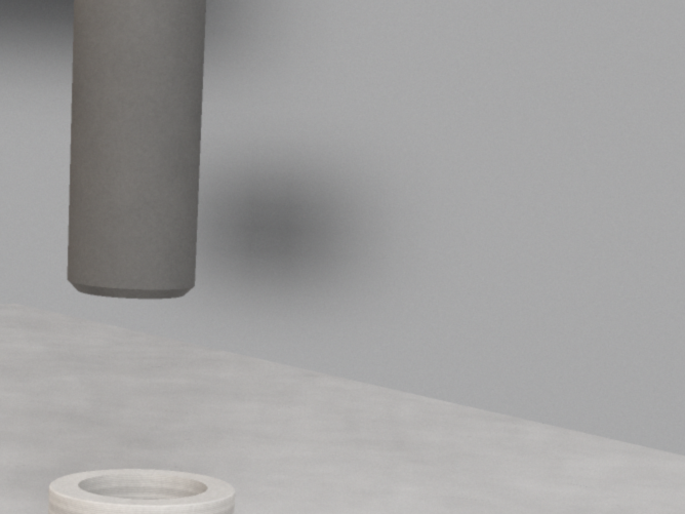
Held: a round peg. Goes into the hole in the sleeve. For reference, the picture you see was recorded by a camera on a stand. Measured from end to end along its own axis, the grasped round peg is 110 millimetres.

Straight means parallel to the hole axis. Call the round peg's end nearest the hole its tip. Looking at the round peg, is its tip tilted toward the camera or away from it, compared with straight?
away
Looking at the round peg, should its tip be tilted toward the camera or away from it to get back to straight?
toward
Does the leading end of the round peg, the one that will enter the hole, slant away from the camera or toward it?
away
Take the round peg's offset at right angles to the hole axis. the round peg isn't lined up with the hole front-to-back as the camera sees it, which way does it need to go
forward, toward the camera
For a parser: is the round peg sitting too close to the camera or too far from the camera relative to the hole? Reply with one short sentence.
It is too far from the camera.
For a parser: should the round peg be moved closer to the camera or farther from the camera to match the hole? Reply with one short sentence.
It should be moved closer to the camera.
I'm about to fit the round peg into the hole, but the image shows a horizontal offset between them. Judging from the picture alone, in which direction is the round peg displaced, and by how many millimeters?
Left, 3.7 mm.
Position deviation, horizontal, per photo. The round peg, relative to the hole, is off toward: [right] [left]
Left
